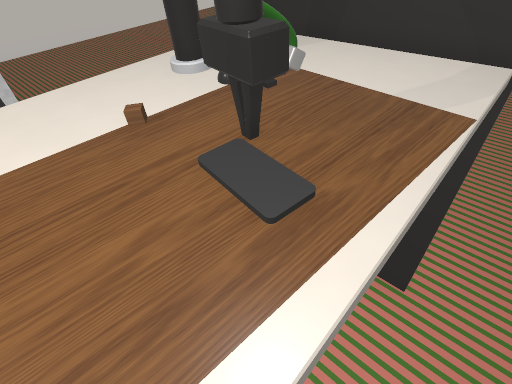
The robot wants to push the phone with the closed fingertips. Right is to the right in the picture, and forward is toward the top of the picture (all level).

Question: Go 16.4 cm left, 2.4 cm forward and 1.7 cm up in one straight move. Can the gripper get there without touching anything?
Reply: Yes
